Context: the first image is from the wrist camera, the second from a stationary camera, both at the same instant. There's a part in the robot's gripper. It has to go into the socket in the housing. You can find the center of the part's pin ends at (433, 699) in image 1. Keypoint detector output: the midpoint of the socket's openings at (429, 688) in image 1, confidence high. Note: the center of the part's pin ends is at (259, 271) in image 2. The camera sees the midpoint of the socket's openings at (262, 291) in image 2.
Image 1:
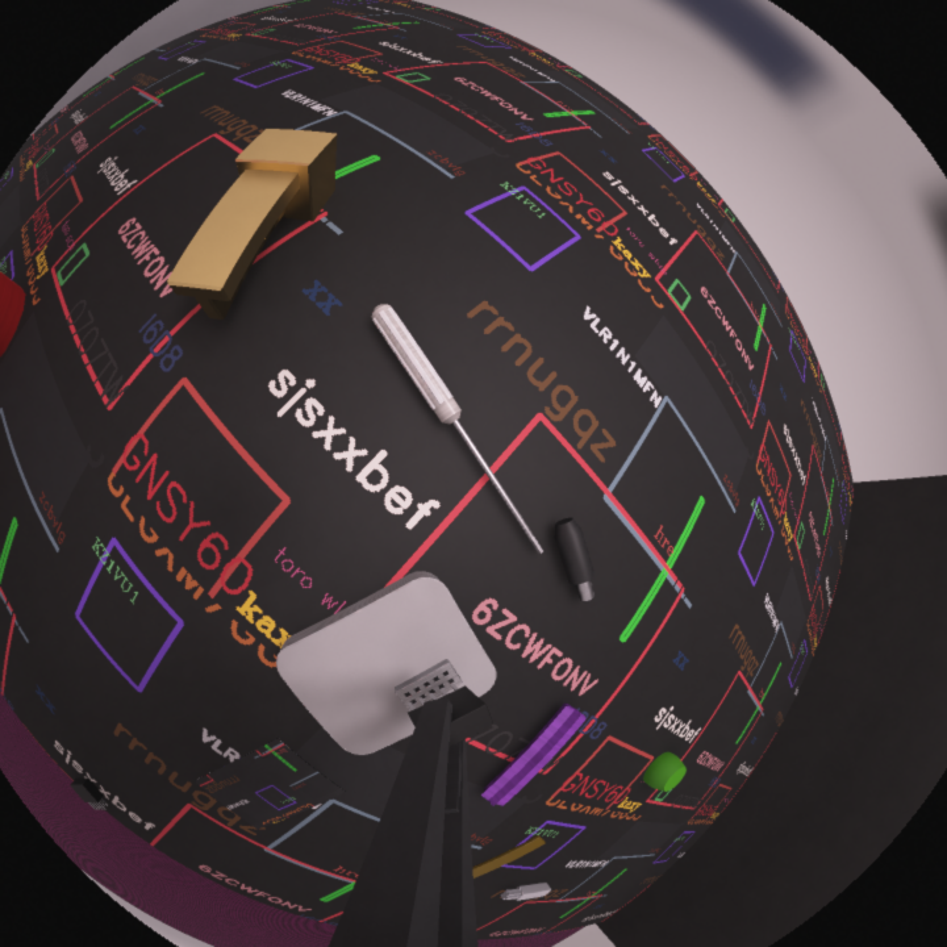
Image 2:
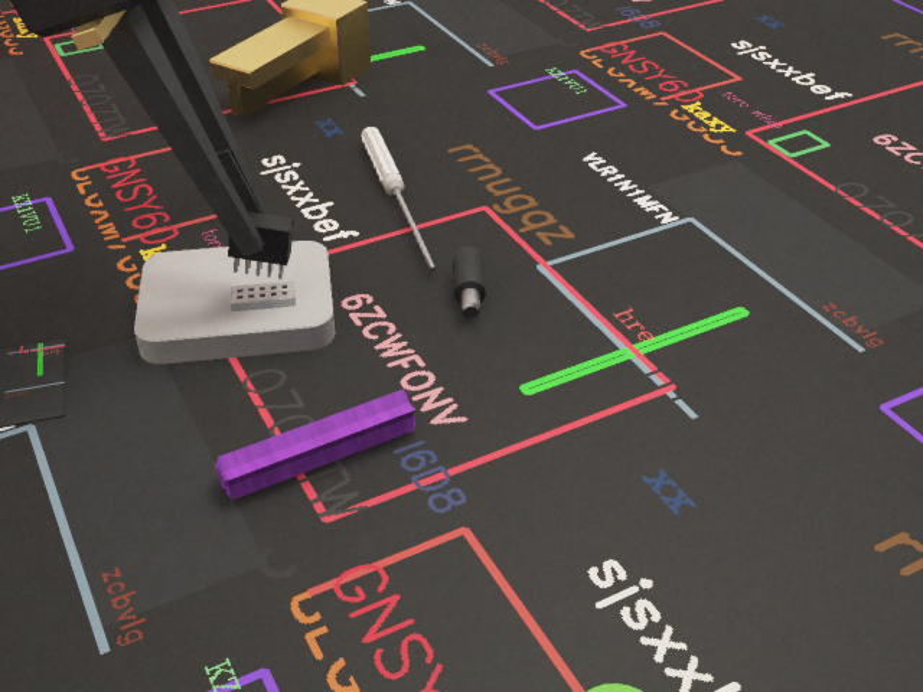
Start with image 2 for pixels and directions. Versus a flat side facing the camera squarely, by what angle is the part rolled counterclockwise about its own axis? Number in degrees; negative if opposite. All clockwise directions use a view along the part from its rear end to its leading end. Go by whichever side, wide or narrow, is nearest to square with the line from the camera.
-9

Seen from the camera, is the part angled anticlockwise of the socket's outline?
No

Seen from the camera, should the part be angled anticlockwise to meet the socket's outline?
Yes

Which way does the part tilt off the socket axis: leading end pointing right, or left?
Left

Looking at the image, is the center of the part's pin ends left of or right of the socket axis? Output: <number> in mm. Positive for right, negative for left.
0
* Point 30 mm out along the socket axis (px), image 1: (445, 725)
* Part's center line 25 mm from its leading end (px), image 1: (456, 727)
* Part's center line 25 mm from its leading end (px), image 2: (261, 225)
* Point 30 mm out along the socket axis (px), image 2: (254, 237)
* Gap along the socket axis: 11 mm
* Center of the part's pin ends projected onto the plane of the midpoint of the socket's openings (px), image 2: (261, 290)
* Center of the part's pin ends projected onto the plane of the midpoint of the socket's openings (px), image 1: (428, 687)

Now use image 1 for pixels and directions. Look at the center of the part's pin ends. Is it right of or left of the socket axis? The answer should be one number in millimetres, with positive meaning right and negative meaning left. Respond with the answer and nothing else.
0

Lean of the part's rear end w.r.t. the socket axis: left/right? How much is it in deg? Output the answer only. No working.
Right, 9°
